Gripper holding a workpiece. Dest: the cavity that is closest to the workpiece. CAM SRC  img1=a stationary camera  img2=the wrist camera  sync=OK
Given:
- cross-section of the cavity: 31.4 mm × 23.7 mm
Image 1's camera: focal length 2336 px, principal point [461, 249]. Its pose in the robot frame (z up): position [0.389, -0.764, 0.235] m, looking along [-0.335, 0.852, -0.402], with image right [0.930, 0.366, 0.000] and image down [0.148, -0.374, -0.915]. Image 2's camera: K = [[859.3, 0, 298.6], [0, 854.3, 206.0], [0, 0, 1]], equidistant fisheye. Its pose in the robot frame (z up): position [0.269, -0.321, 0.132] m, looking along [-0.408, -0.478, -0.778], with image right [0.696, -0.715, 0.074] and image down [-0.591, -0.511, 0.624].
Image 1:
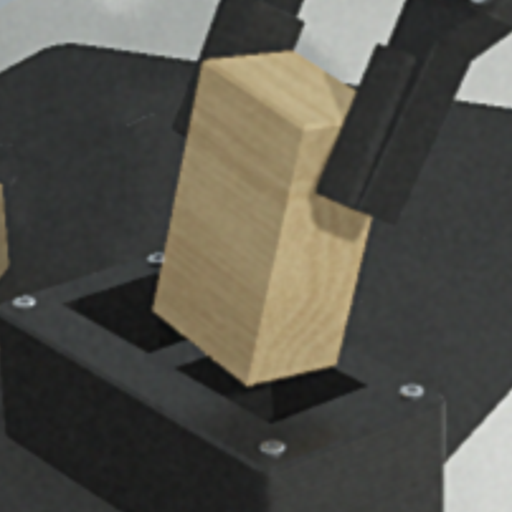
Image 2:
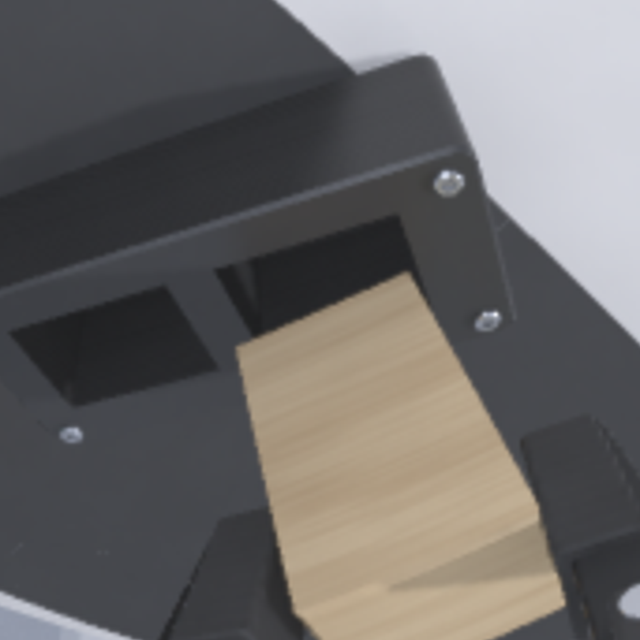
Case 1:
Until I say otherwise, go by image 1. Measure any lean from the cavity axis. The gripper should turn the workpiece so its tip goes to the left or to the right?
So the tip goes to the right.
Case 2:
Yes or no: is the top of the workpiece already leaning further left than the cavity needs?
no
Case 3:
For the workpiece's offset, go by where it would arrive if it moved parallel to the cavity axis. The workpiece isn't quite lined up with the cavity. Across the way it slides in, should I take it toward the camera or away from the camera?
away
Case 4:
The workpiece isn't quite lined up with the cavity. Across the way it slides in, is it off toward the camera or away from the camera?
toward
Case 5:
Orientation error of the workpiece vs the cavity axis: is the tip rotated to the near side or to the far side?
far side
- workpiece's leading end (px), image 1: [243, 340]
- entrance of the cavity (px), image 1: [270, 376]
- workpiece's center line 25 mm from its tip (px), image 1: [268, 225]
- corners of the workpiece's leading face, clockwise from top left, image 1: [158, 314], [240, 298], [329, 366], [246, 385]
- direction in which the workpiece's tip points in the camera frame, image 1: [-0.23, 0.88, 0.41]
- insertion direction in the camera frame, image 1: [0.00, 0.92, 0.40]
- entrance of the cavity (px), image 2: [326, 290]
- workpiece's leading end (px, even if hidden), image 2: [344, 355]
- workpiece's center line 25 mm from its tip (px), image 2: [383, 457]
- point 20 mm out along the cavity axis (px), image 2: [339, 381]
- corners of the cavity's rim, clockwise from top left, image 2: [213, 269], [398, 212], [431, 309], [264, 357]
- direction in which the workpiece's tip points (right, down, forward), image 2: [-0.18, -0.45, 0.88]
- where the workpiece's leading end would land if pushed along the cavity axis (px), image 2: [337, 313]
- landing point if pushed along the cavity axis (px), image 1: [245, 386]
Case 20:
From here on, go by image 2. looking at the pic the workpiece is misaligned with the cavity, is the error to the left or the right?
to the right
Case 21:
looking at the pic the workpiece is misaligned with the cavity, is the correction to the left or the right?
to the left
